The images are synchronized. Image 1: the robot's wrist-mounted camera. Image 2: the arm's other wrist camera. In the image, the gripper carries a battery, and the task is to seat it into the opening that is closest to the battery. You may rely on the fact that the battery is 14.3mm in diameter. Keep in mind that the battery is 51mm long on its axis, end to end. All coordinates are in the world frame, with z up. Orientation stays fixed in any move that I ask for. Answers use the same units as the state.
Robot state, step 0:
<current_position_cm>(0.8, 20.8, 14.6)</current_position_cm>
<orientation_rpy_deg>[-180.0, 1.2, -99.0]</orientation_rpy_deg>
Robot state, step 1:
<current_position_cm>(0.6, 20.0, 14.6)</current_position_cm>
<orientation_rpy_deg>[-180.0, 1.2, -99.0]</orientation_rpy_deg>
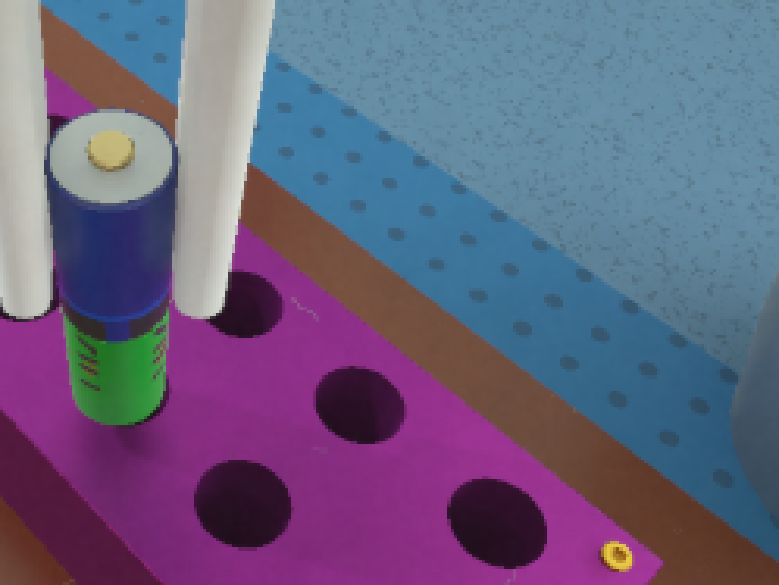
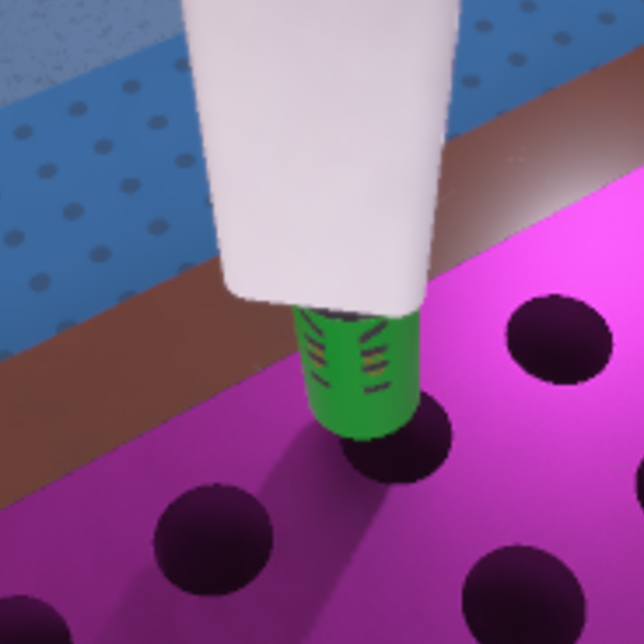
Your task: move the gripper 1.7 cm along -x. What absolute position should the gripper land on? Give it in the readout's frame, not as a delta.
(-1.1, 20.0, 14.6)
